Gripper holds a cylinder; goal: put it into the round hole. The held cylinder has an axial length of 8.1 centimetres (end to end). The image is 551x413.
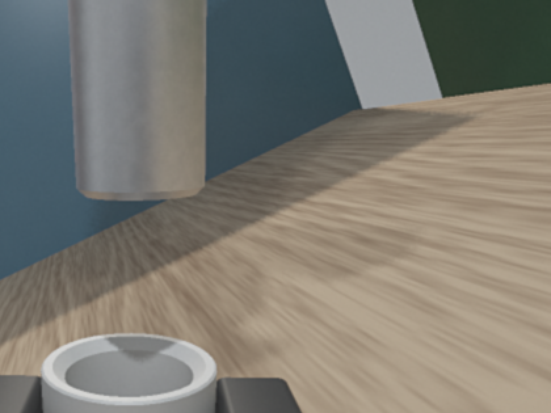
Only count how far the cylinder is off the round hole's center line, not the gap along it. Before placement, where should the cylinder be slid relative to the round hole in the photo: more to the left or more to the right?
It should be slid more to the left.
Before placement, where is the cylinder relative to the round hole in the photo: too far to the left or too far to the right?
It's too far to the right.
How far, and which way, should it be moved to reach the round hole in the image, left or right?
1.9 mm left
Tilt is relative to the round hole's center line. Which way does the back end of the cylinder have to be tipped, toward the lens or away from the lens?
Toward the lens
